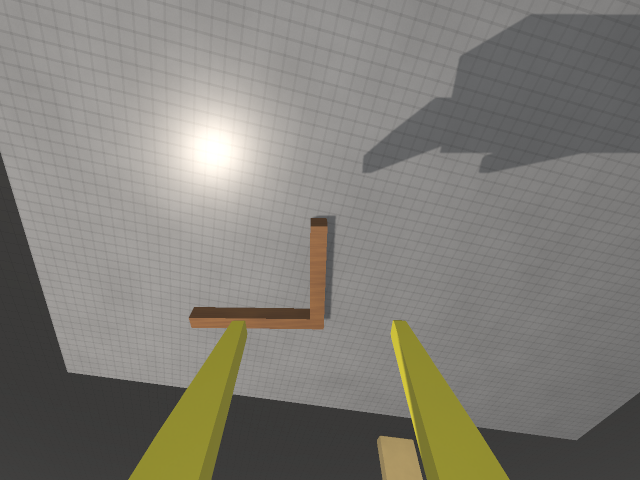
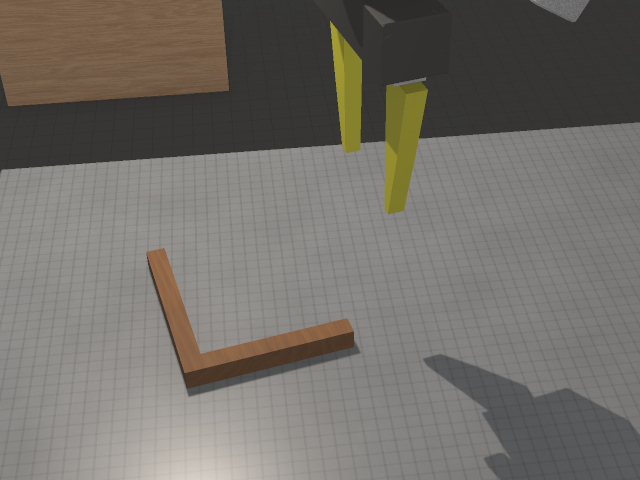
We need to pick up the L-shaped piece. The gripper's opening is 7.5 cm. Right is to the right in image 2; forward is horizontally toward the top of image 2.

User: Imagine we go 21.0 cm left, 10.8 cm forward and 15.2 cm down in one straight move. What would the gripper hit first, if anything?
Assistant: The L-shaped piece
